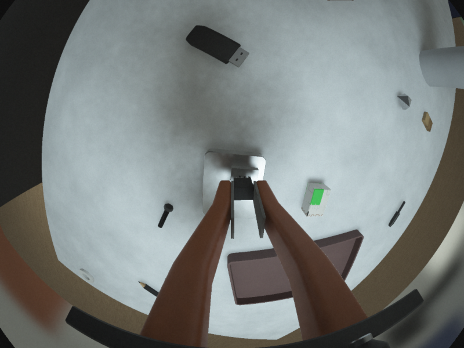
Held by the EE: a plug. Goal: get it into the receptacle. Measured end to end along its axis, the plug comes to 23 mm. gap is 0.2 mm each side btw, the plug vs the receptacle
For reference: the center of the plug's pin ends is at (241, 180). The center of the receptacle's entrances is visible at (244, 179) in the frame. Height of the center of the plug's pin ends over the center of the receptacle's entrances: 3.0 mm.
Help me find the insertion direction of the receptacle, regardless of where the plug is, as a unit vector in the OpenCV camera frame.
[-0.01, -0.32, 0.95]

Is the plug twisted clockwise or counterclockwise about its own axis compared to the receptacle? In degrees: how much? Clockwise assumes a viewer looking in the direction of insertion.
counterclockwise, 6 deg

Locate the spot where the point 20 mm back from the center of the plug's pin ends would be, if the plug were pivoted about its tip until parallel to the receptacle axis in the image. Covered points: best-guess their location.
(243, 192)

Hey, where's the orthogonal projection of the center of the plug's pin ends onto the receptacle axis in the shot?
(244, 181)

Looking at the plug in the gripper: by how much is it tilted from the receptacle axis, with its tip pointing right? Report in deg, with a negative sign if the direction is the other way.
0

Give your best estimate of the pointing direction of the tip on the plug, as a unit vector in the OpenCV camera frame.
[-0.01, -0.32, 0.95]

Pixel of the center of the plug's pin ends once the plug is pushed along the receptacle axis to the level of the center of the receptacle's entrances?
(241, 178)
